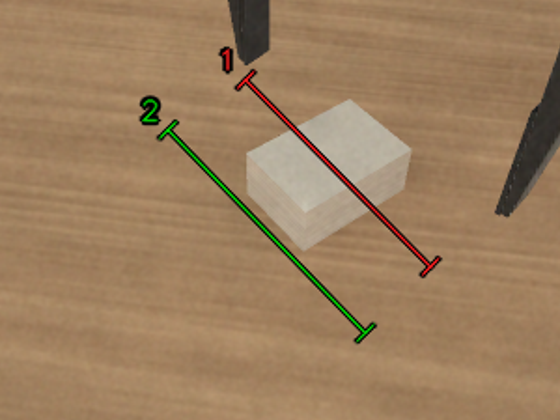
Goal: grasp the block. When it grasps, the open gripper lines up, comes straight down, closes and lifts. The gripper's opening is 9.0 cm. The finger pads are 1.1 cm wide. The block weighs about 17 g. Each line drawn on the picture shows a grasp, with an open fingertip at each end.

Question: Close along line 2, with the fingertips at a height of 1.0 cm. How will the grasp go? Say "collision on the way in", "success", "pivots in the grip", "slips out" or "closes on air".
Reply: closes on air
